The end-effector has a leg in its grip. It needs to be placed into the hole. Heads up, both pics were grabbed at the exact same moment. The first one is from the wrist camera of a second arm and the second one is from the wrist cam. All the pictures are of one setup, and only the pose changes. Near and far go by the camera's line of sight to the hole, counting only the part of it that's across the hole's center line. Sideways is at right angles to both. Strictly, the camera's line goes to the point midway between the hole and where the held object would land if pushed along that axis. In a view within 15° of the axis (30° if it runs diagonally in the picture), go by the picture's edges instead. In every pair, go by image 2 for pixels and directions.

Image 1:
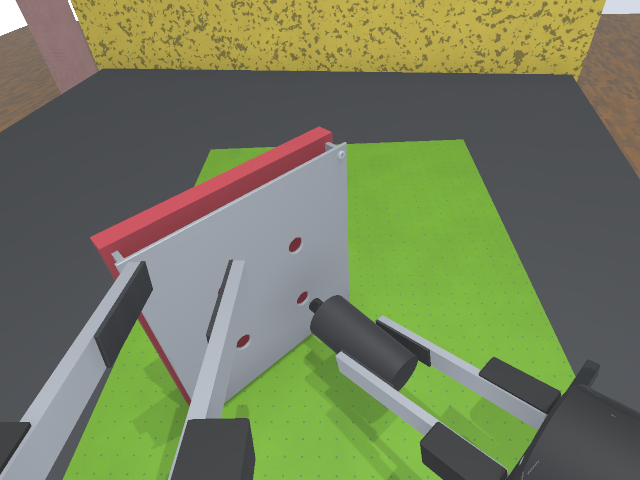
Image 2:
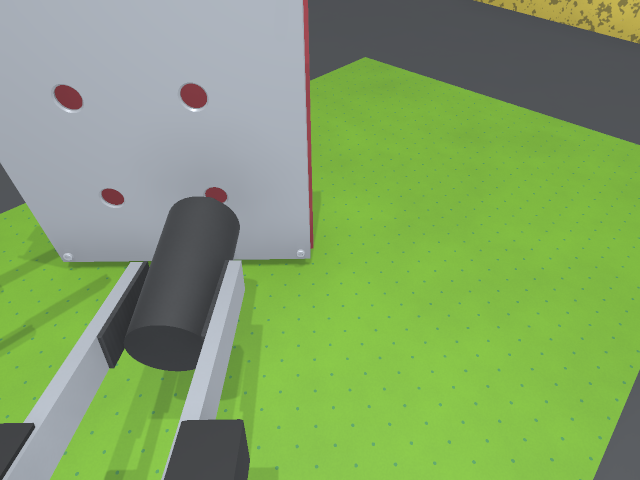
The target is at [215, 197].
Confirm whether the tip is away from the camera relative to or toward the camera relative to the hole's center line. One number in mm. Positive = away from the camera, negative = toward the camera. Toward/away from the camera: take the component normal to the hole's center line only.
-4.0
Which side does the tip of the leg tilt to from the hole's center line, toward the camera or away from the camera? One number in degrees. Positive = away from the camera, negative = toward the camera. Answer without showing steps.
0
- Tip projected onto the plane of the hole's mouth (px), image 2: [214, 190]
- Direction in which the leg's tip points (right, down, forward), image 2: [-0.01, -0.69, 0.72]
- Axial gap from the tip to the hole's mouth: 11.5 mm

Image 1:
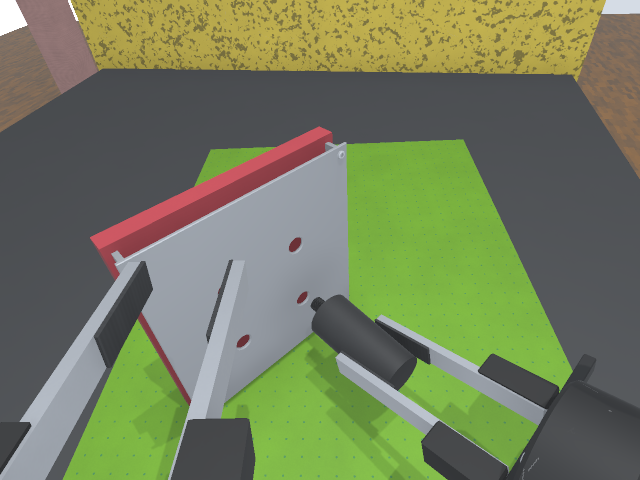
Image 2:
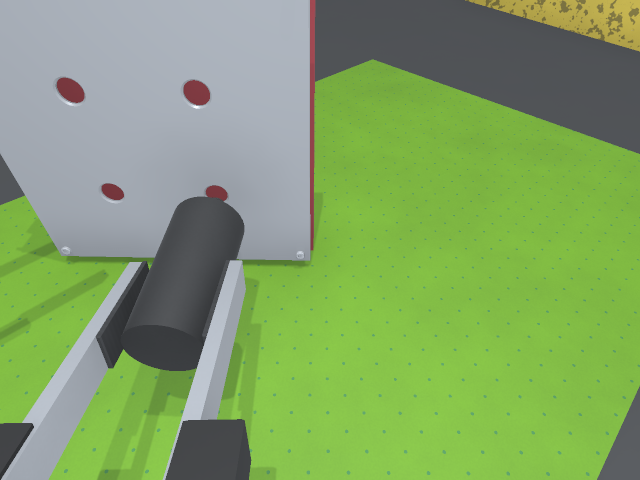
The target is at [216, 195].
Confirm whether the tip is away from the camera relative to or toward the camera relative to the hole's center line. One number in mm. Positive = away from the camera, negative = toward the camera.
-3.1
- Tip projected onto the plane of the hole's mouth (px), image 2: [220, 191]
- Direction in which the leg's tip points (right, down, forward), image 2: [0.04, -0.69, 0.73]
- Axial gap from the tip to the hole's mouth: 10.5 mm

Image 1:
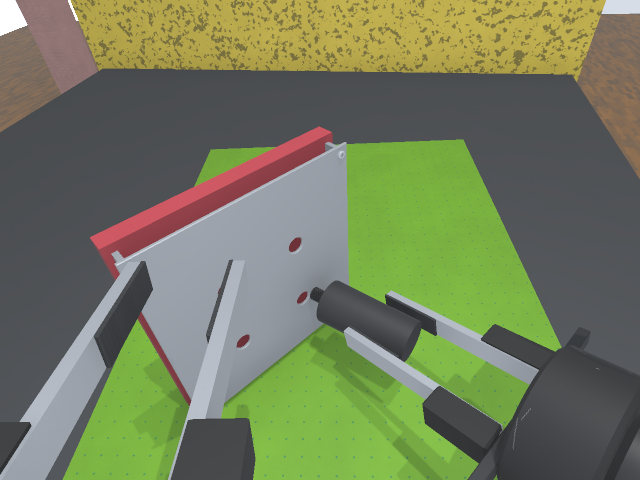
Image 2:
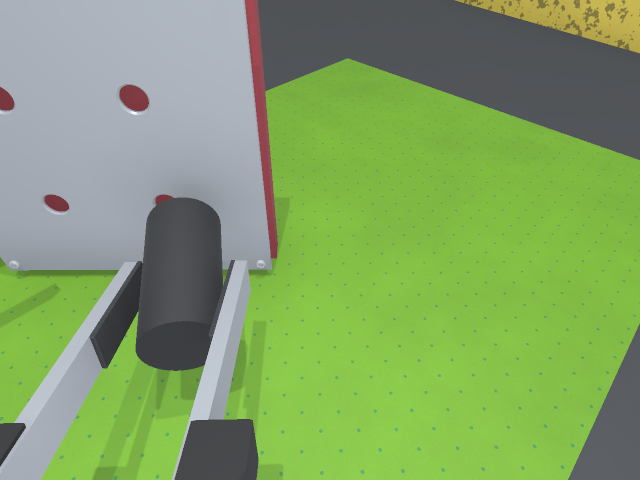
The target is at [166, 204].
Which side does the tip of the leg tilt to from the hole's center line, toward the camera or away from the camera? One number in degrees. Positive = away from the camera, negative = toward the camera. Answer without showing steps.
+6
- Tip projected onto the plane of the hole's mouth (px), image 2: [185, 205]
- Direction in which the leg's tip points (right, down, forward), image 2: [-0.22, -0.67, 0.71]
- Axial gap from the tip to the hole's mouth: 1.1 mm

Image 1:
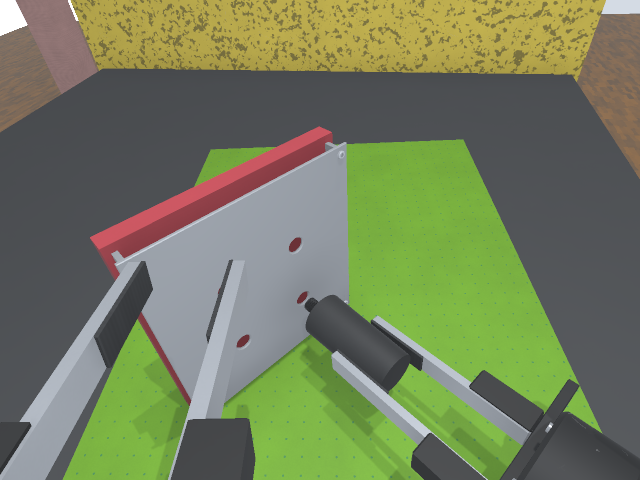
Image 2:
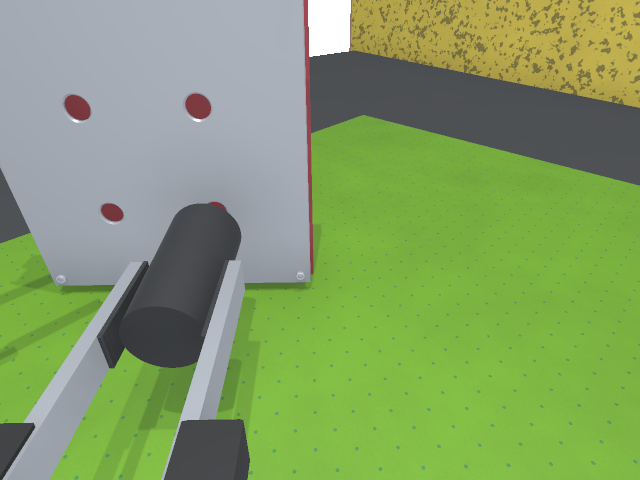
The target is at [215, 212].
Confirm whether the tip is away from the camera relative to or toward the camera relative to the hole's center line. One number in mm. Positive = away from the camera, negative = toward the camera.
-0.3
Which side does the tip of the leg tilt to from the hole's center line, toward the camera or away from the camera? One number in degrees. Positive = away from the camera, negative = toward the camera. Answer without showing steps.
0
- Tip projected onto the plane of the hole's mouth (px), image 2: [215, 211]
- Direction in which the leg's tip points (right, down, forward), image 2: [-0.01, -0.55, 0.83]
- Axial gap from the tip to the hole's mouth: 6.4 mm

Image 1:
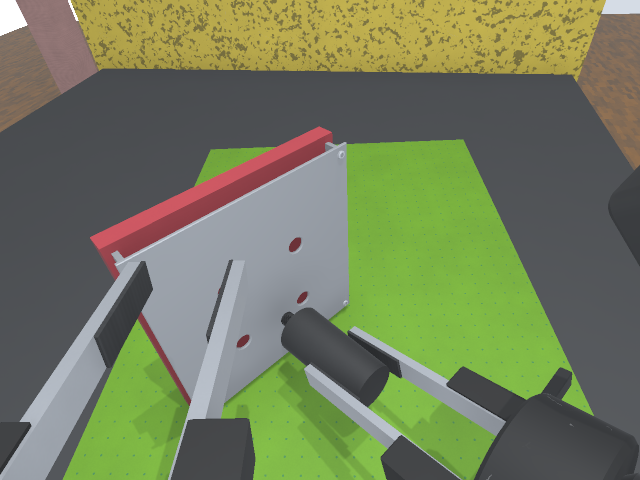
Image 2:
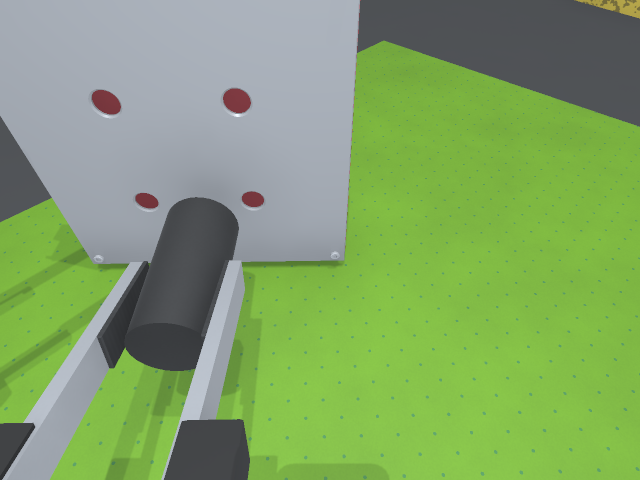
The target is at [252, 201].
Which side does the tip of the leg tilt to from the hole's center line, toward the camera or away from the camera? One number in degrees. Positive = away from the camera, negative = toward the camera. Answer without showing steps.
+5
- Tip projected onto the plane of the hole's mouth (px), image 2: [210, 198]
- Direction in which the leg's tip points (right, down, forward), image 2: [-0.03, -0.67, 0.74]
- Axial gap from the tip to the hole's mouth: 5.6 mm

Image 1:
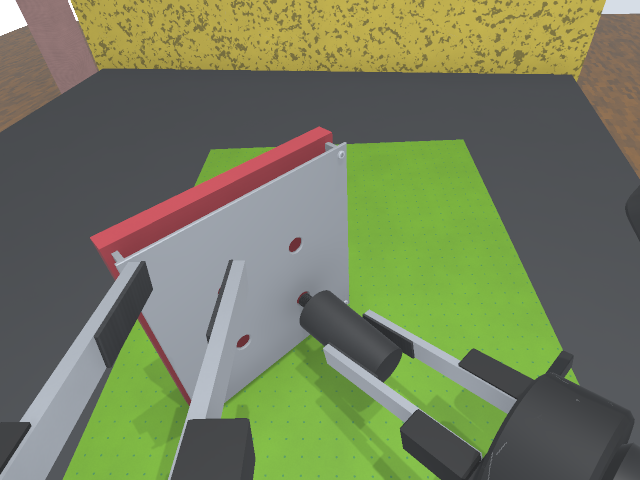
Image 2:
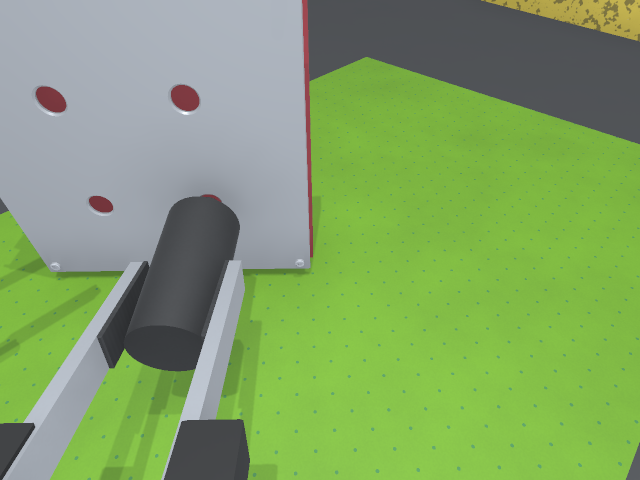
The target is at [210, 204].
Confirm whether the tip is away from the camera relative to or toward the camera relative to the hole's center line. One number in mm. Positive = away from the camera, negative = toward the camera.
0.0
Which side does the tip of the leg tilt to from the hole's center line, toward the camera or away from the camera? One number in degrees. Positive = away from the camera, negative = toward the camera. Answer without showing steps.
0
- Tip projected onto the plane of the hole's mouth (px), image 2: [210, 204]
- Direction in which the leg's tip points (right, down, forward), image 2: [-0.01, -0.69, 0.72]
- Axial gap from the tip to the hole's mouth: 0.2 mm
